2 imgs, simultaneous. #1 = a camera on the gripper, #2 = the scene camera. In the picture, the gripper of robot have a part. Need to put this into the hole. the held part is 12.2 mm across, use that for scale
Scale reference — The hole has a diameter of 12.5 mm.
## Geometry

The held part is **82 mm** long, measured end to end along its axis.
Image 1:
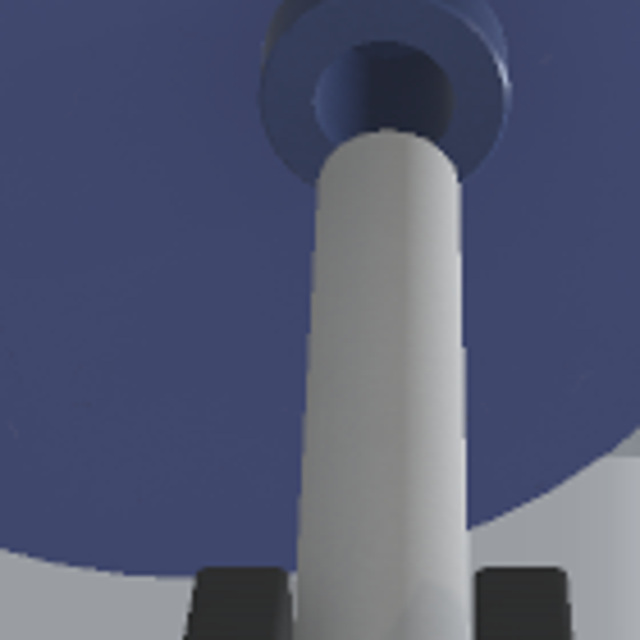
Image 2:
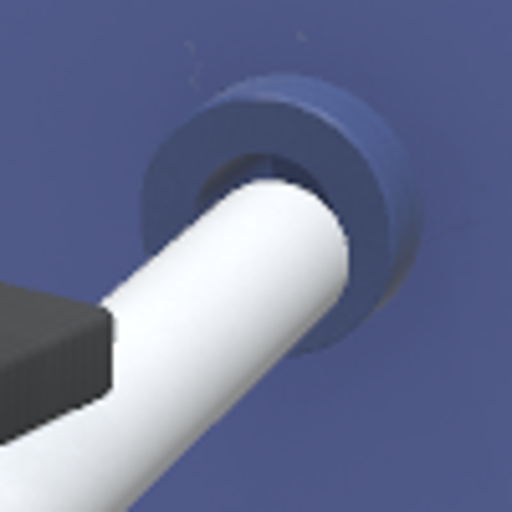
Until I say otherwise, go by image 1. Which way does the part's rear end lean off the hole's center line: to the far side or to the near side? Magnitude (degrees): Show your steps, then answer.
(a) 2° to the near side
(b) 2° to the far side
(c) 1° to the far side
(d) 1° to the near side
If it were straight, the part would be seen about 32° from end-on
It's seen about 34° from end-on
Its rear end leans 34 - 32 = 2° to the far side, so its tip points to the near side
=> b

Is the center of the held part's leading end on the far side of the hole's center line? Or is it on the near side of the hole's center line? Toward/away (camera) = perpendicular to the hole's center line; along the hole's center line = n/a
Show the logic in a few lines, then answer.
Image 1: tip at [388, 190], hole at [384, 103]
Image 2: tip at [275, 255], hole at [265, 226]
Let g be the gap along the axis, d the offset away from image 1's camera, and s the offset to the right in image 1
s ≈ 0.5 mm
In image 1 it looks 7.5 mm out along the axis: 0.5 g + 0.87 d = 7.5
In image 2 it looks 0.7 mm out along the axis: 0.41 g - 0.65 d - 0.64 s = 0.7
Solving: g = 8.5 mm, d = 3.8 mm
=> far side
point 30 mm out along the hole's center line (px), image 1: [380, 291]
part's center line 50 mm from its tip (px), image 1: [382, 590]
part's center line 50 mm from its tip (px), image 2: [73, 439]
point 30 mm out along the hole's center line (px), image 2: [134, 323]
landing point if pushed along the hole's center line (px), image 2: [309, 229]
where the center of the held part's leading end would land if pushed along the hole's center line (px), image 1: [389, 140]

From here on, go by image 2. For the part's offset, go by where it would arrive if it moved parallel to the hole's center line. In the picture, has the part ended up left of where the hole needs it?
No
